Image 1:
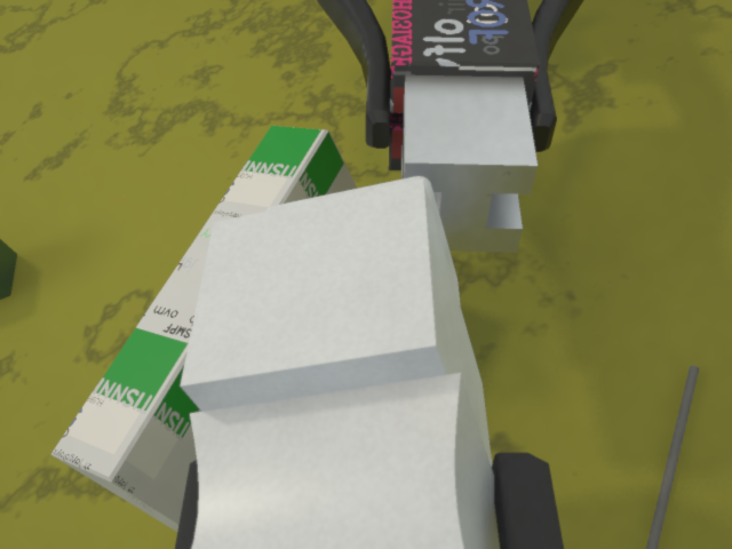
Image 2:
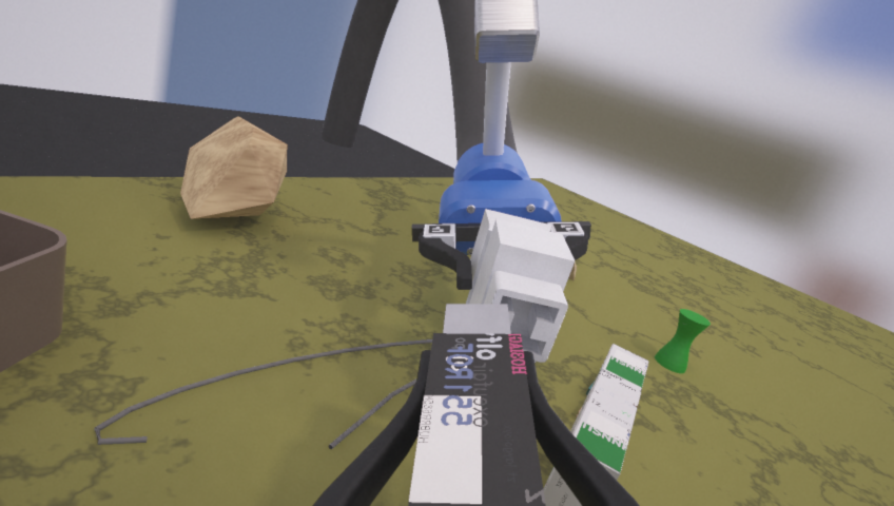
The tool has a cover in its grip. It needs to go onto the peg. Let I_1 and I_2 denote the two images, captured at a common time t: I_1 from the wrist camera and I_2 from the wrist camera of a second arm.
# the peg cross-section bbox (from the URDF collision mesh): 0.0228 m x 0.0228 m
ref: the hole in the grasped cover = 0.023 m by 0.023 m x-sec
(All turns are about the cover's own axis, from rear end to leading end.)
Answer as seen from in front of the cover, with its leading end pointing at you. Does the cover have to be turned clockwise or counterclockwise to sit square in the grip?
Counterclockwise
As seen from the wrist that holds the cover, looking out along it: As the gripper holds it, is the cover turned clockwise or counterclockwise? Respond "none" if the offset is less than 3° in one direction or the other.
Counterclockwise
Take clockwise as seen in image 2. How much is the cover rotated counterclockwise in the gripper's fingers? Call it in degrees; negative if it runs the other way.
-15
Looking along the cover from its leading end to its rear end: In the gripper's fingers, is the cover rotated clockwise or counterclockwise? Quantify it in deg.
15° clockwise
